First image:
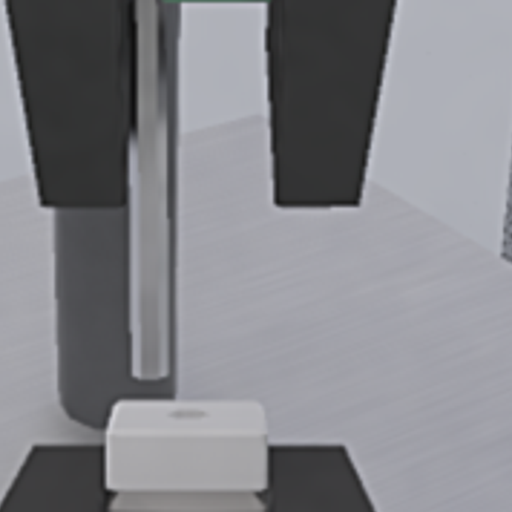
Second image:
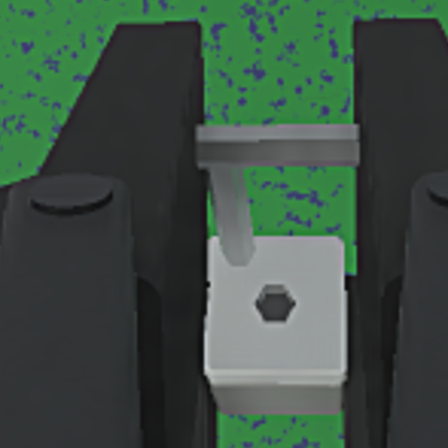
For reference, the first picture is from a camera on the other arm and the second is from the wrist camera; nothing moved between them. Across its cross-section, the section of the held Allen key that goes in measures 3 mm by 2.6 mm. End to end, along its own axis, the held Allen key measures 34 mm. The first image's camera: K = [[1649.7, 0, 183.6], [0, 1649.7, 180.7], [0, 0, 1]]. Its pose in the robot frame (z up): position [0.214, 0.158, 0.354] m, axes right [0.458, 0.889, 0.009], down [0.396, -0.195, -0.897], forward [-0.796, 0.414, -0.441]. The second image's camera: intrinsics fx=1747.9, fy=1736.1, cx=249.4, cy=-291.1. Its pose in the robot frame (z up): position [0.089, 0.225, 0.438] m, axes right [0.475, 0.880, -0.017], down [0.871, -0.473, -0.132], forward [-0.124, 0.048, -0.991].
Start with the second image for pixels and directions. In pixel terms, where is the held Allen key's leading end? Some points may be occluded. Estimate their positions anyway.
(238, 251)
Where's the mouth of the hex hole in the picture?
(275, 303)
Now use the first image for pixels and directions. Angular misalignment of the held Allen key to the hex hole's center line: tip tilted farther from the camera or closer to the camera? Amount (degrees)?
0.0 degrees
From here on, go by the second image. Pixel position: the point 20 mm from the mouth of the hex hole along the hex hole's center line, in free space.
(269, 250)
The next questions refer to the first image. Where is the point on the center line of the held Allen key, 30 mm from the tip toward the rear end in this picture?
(147, 10)
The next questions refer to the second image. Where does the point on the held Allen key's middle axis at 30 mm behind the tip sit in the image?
(220, 154)
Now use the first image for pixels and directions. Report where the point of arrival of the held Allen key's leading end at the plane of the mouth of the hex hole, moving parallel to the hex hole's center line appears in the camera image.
(150, 404)
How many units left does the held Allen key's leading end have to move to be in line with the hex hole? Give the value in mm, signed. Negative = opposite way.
-3.0
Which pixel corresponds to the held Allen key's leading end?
(150, 376)
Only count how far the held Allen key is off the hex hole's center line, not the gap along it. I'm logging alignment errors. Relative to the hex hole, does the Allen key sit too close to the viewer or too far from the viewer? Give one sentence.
It sits too far from the viewer.
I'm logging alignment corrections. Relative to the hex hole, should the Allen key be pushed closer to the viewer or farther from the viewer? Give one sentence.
It should be pushed closer to the viewer.
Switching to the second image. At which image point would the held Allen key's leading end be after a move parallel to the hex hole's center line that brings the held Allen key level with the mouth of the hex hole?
(239, 257)
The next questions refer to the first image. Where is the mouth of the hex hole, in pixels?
(187, 414)
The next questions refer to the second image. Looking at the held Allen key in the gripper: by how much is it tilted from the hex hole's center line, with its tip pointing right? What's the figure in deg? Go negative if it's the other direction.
0.3
